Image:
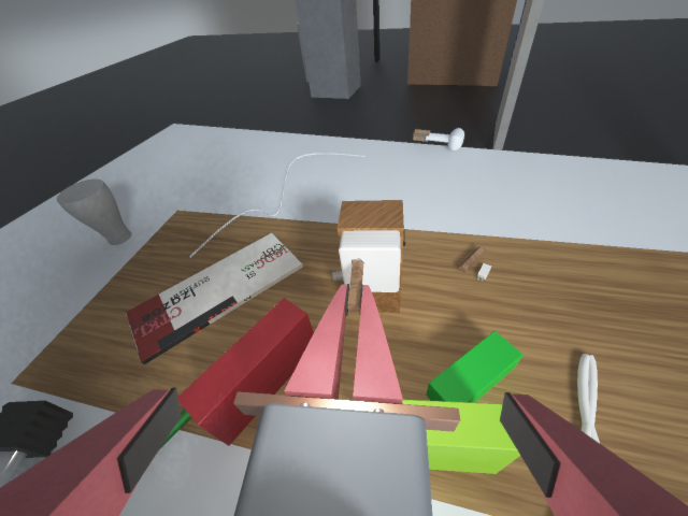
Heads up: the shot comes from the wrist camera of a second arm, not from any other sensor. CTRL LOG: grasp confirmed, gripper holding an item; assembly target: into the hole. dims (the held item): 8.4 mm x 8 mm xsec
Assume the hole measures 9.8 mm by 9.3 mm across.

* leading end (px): [357, 263]
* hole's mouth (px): [357, 263]
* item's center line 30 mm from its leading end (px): [354, 298]
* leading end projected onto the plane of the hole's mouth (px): [357, 263]
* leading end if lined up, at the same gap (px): [357, 263]
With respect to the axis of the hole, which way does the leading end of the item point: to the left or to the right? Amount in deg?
0 degrees
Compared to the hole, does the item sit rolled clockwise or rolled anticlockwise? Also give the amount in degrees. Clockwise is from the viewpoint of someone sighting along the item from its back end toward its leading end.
Hard to tell from this view: somewhere between 8 degrees clockwise and 24 degrees anticlockwise. I'd look again from closer, or from another side.
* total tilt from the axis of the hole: 0 degrees
